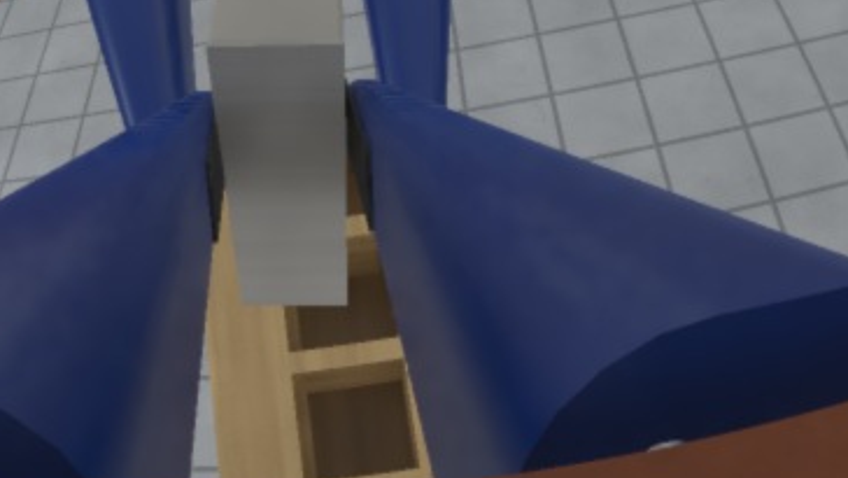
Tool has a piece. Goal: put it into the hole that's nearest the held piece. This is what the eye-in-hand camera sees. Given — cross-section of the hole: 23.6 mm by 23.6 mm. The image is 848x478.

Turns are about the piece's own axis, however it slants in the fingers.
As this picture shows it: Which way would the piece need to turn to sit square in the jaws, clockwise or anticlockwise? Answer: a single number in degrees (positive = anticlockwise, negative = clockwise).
+5
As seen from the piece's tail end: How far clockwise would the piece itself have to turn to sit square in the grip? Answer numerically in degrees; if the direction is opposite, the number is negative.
-5
